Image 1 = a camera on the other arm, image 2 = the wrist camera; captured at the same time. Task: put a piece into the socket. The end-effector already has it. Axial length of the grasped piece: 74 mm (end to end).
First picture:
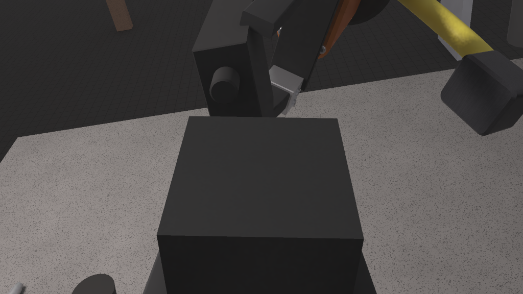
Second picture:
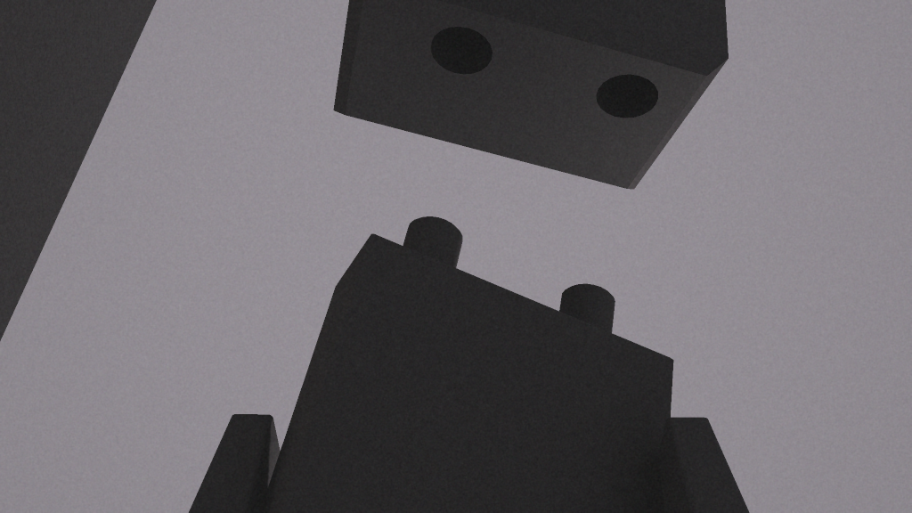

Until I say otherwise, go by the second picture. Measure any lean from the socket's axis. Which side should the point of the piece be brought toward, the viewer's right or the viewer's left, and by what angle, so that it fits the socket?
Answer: The viewer's left, 3°

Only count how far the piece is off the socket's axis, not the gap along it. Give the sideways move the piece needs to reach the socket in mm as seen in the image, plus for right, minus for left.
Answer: +1.3 mm

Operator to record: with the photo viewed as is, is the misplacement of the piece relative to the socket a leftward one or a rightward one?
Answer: Leftward

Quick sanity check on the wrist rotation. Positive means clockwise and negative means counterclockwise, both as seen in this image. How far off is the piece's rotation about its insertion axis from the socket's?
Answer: 11°

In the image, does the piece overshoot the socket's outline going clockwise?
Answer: Yes.

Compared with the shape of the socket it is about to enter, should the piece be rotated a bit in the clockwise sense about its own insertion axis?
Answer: No

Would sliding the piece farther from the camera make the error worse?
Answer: Yes

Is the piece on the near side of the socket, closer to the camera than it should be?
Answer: No

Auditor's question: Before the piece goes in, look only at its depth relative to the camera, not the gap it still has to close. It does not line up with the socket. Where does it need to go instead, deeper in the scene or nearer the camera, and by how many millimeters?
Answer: Nearer the camera, 16.8 mm

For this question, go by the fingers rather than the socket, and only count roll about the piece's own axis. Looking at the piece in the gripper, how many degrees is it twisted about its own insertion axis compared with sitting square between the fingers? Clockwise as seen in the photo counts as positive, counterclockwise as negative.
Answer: 25°

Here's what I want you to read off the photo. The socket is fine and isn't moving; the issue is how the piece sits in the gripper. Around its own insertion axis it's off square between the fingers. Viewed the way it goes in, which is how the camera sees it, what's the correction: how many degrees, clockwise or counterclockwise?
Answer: 25 degrees counterclockwise
